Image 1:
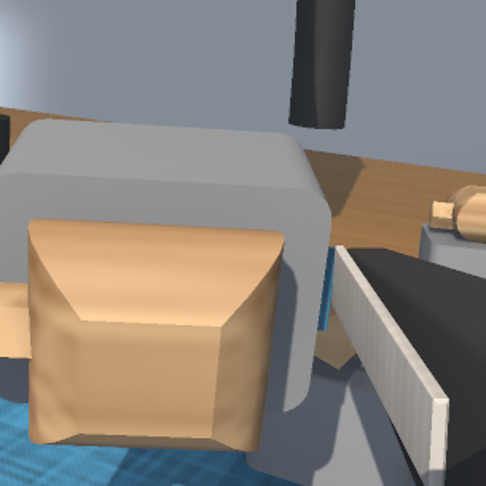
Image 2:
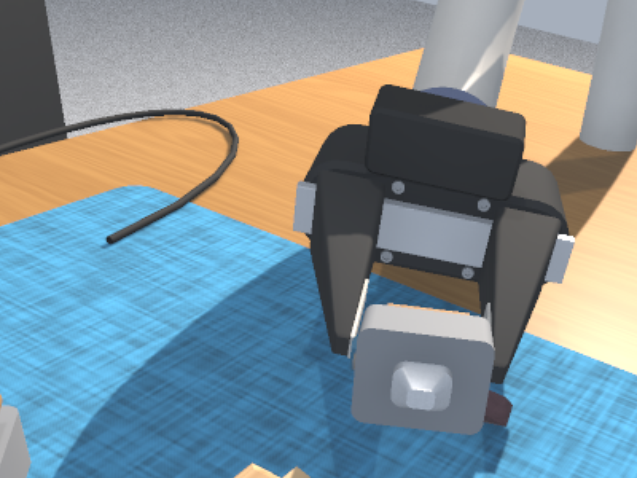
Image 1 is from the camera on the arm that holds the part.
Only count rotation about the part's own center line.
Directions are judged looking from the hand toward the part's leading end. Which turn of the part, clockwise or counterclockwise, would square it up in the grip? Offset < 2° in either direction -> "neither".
Counterclockwise
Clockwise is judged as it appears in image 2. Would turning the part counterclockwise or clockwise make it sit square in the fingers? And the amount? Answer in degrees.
Clockwise, 4°
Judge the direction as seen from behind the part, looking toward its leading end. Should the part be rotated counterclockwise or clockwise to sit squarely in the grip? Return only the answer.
Counterclockwise
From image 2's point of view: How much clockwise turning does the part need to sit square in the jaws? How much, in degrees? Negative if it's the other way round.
+4
